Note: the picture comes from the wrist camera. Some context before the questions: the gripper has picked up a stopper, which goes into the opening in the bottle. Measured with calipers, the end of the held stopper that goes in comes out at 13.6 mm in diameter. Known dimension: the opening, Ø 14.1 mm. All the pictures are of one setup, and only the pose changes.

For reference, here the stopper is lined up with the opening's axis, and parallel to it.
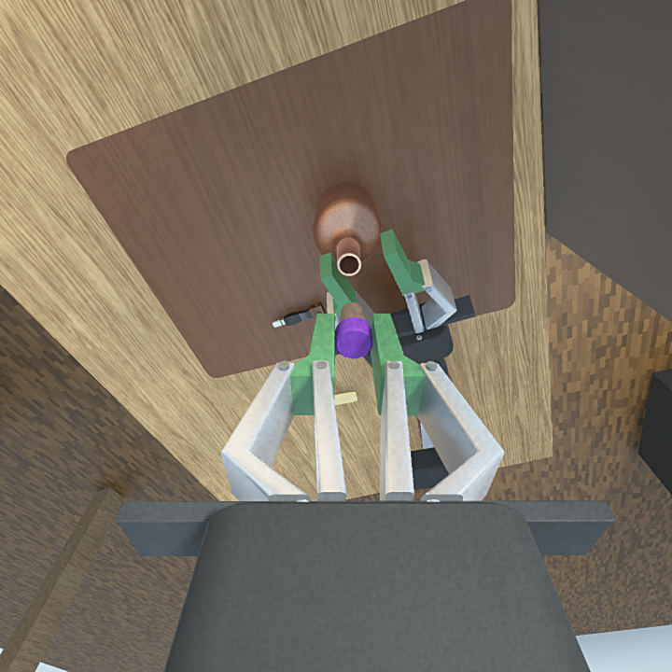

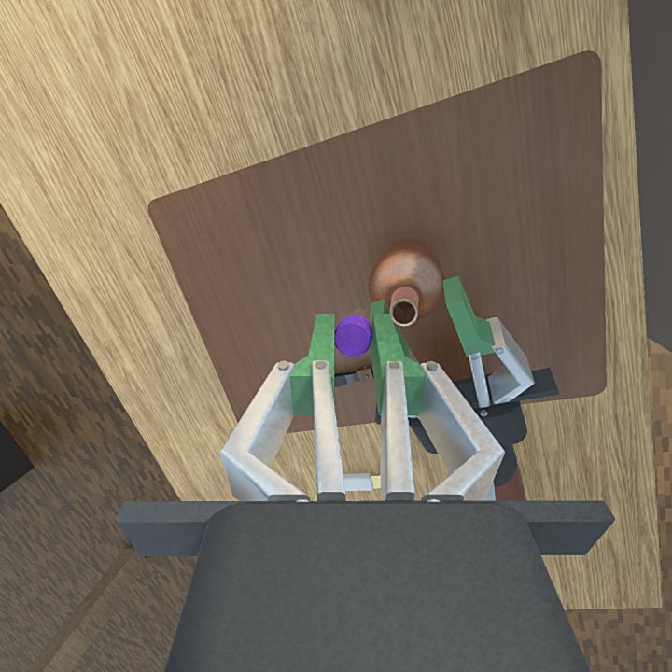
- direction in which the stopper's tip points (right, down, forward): [0.17, -0.38, 0.91]
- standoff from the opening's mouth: 20.8 mm

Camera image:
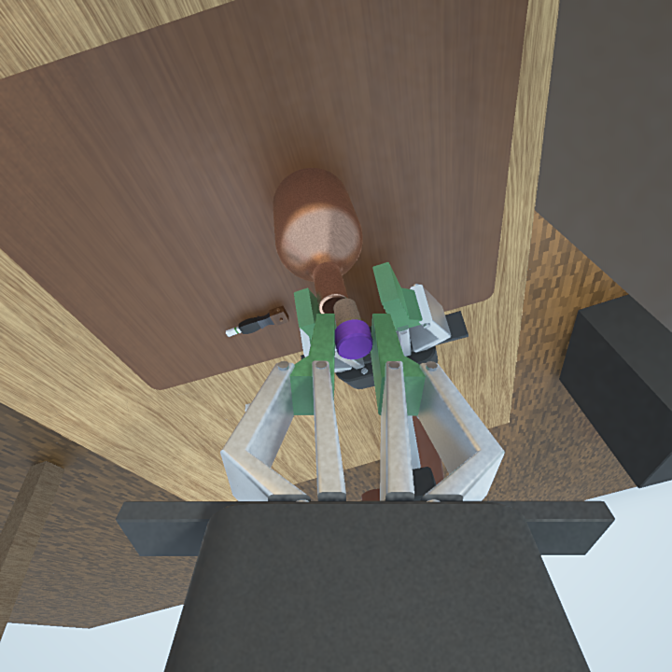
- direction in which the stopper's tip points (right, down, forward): [-0.16, -0.72, 0.68]
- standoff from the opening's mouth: 1.5 mm
